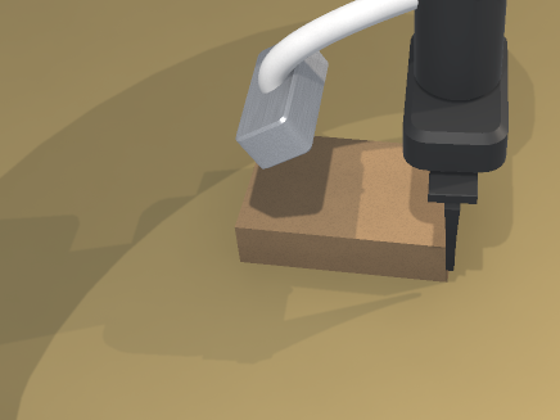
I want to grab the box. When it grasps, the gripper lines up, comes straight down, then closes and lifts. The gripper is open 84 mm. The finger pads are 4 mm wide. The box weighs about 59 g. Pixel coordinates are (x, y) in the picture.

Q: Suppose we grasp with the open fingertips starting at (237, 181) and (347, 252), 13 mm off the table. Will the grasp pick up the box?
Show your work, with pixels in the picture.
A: Way in: a finger hits the box at (349, 233).
Answer: No
